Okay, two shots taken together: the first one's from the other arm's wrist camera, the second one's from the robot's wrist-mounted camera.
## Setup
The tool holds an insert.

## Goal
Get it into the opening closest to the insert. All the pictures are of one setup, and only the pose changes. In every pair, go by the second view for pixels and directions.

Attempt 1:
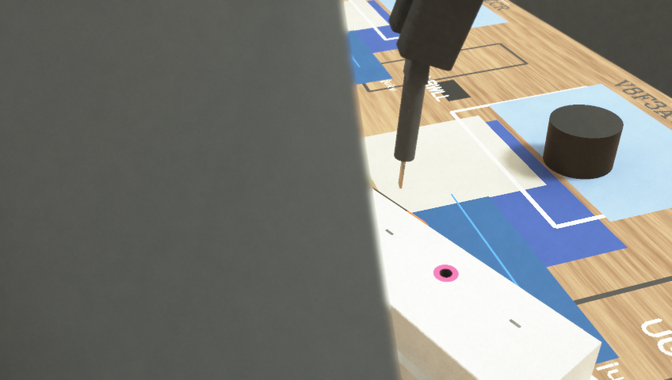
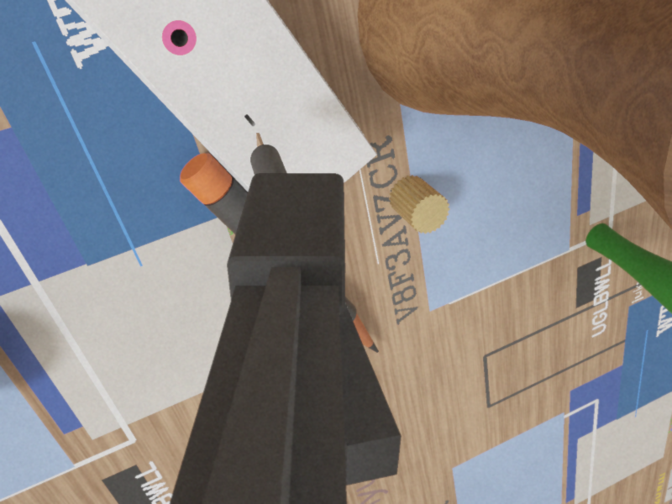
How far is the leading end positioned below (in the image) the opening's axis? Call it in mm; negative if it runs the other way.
-3.0

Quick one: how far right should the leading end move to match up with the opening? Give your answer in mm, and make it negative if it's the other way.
3.8

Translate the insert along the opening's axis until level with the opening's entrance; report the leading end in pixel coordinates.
(236, 111)

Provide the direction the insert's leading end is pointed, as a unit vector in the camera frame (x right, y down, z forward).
[-0.25, -0.54, 0.80]

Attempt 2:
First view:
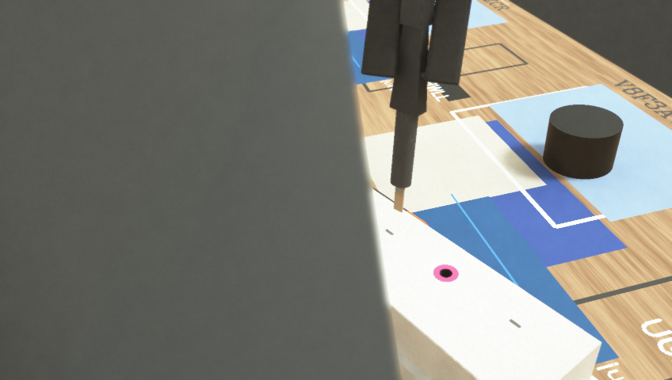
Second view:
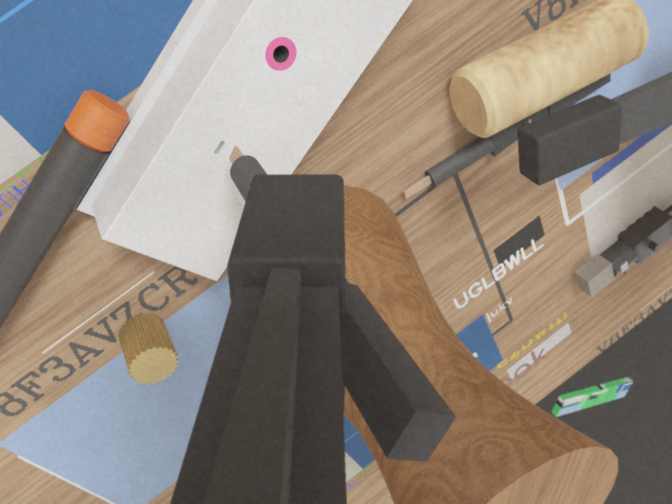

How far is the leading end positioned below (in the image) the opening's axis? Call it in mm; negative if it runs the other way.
-3.5

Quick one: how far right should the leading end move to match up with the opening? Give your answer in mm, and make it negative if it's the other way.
-0.5

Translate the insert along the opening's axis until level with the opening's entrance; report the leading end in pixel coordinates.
(219, 135)

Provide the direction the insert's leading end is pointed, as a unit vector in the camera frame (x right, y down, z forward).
[-0.37, -0.48, 0.79]

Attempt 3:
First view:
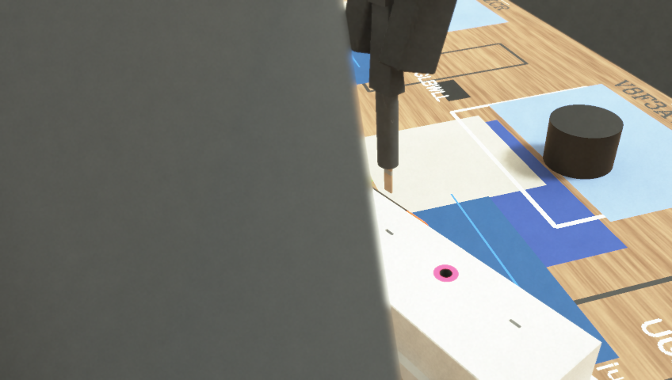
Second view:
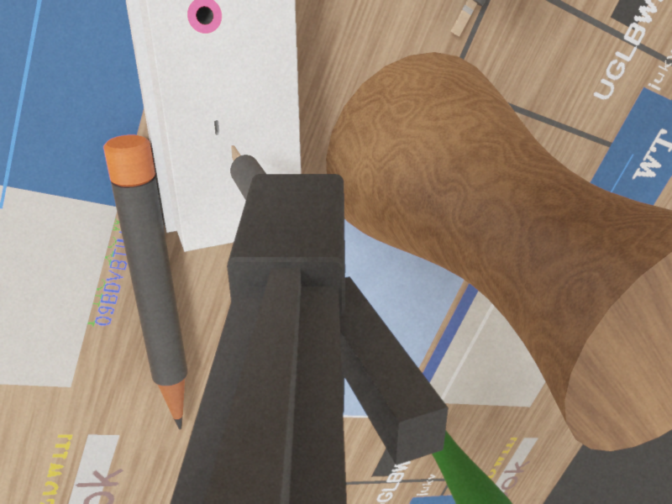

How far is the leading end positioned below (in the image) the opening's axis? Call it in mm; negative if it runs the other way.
0.0

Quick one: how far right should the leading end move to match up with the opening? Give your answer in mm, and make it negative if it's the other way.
0.0

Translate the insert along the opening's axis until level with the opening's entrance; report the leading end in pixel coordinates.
(216, 127)

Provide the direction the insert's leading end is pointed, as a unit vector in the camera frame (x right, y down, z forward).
[-0.37, -0.48, 0.79]

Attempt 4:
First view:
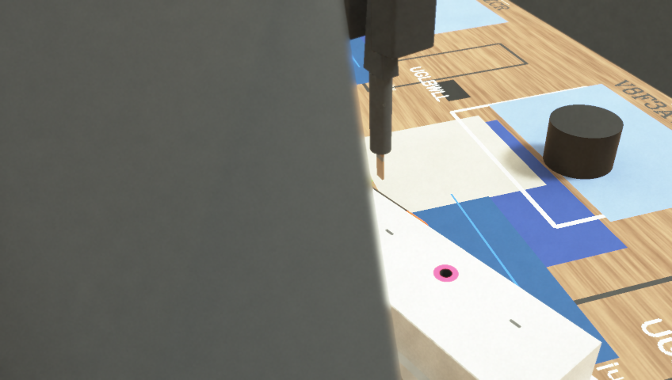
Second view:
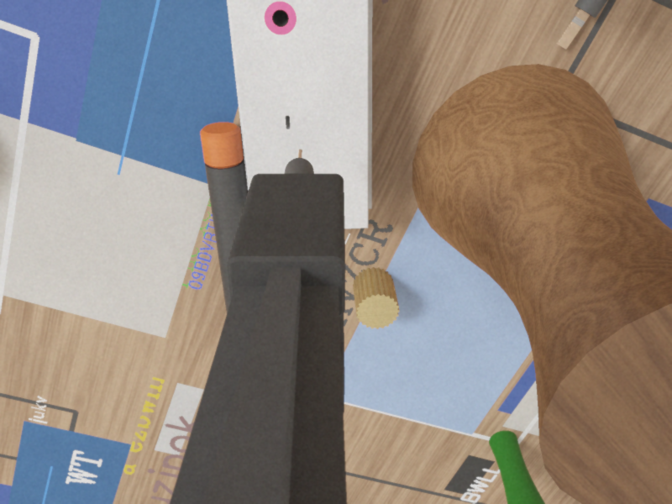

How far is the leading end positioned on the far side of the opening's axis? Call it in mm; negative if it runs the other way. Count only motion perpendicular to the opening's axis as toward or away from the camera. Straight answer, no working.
-0.7

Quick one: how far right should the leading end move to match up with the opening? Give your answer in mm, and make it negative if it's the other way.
-3.8

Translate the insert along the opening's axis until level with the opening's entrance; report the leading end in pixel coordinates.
(300, 120)

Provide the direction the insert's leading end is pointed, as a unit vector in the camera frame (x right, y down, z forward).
[-0.04, -0.48, 0.88]

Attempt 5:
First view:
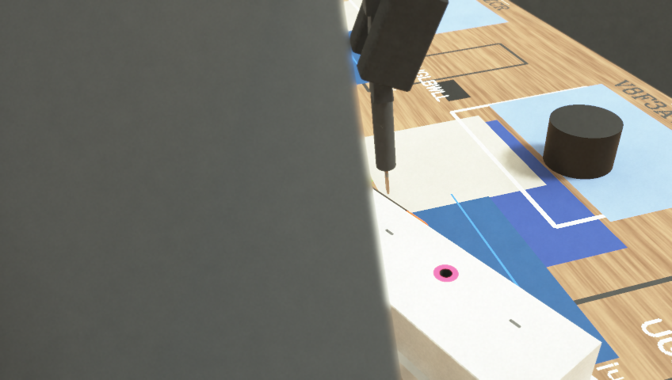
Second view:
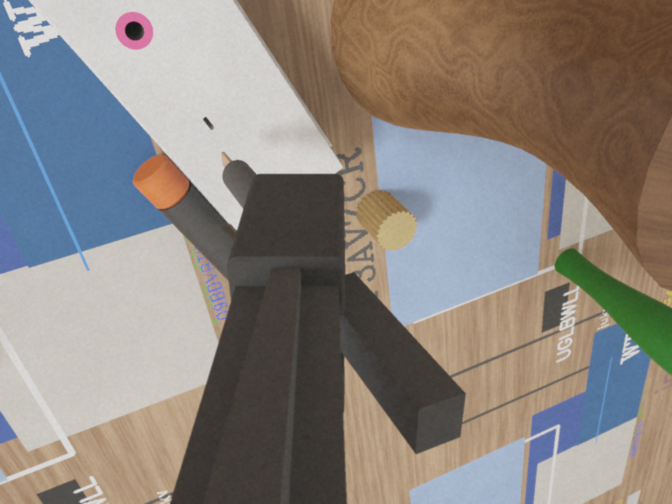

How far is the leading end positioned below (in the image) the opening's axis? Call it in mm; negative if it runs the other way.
3.4

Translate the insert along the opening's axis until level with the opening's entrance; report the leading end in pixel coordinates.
(209, 135)

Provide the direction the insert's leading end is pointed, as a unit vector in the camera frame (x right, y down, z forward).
[-0.42, -0.45, 0.79]
